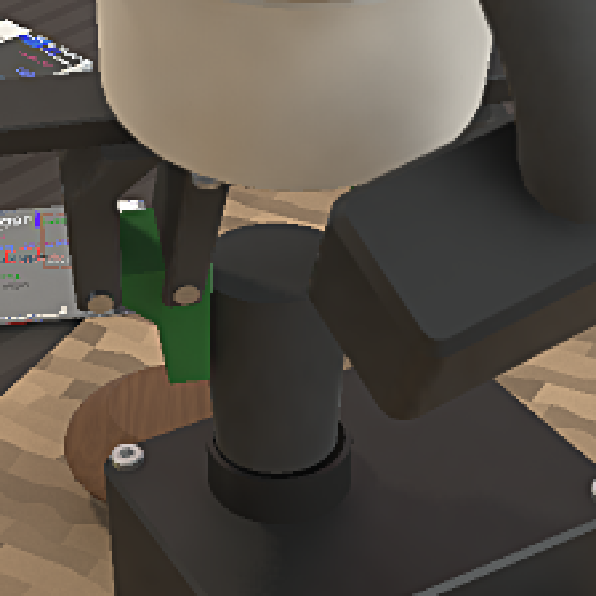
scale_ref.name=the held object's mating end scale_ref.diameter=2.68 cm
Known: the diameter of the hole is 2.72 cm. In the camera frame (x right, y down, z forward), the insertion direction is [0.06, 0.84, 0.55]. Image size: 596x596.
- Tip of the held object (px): (275, 433)
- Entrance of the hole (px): (278, 435)
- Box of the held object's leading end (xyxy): [214, 396, 337, 472]
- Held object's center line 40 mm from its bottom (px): (274, 265)
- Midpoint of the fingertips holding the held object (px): (275, 339)
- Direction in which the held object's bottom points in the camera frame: [0.06, 0.84, 0.55]
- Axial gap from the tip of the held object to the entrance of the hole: 5.4 mm
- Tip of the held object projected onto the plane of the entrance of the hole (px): (275, 454)

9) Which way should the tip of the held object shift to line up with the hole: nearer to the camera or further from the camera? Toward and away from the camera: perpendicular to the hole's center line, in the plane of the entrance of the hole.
Further

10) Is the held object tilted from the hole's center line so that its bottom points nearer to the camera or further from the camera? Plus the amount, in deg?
0 degrees
